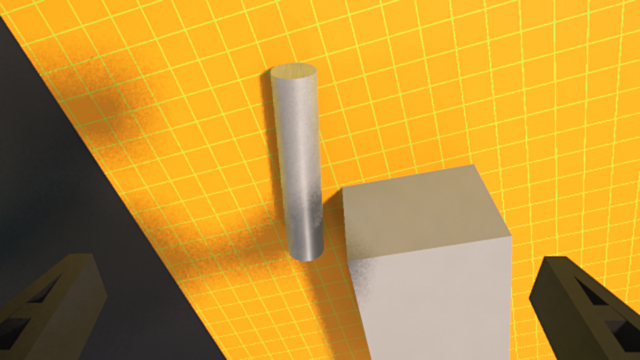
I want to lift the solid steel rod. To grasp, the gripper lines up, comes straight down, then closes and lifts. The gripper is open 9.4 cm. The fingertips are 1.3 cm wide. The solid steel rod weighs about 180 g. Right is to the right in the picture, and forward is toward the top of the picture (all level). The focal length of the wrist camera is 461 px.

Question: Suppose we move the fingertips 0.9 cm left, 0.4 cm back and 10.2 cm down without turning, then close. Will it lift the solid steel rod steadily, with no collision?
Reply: Yes.

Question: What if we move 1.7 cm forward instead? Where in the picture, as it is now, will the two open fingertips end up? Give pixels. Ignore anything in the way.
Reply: [76, 211] and [559, 213]

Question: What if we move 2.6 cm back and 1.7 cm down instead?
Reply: [148, 298] and [488, 300]

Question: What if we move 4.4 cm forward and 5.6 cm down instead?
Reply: [141, 1] and [498, 3]

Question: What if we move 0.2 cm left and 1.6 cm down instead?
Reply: [116, 229] and [501, 231]

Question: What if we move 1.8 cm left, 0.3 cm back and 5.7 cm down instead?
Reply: [117, 154] and [409, 156]
